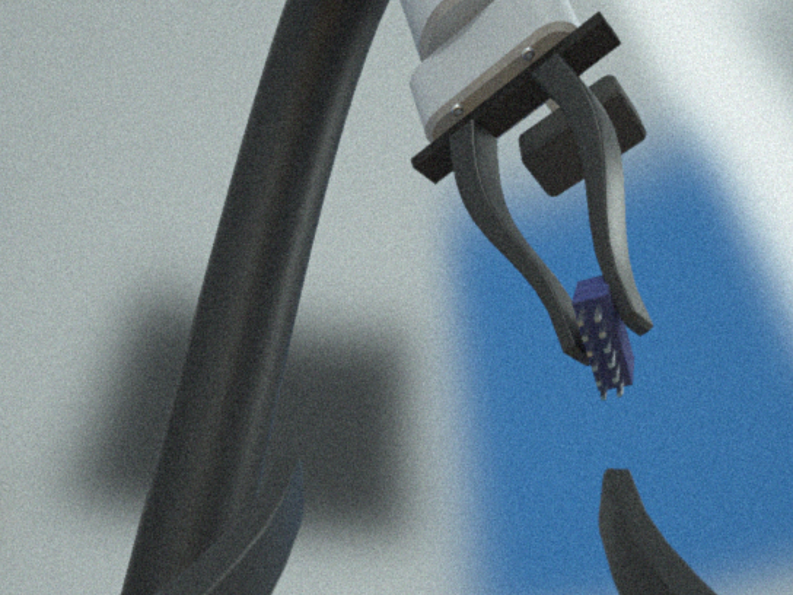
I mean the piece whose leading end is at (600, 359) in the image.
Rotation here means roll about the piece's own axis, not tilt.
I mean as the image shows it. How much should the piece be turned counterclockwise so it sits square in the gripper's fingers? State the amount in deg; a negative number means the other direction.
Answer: 18

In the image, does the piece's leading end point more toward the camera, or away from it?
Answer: Toward

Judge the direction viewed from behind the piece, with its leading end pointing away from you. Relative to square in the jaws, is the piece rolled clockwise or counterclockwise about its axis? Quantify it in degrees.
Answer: 18° counterclockwise

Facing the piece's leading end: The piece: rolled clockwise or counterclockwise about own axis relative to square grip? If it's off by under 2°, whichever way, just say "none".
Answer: Clockwise
